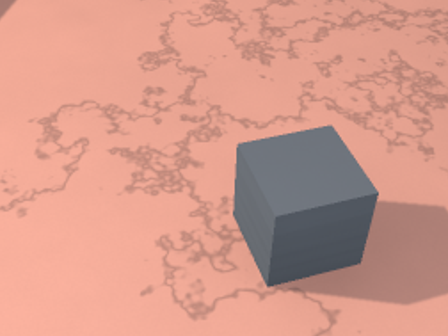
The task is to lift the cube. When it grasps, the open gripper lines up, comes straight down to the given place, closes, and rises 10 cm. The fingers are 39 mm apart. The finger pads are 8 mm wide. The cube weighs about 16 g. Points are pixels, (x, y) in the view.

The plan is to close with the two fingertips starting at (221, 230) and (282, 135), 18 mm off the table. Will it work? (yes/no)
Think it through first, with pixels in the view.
Way in: clear.
The fingers overlap it by 8 mm from their tips.
They meet a corner or a slope.
That's too steep for friction to hold.
Answer: no
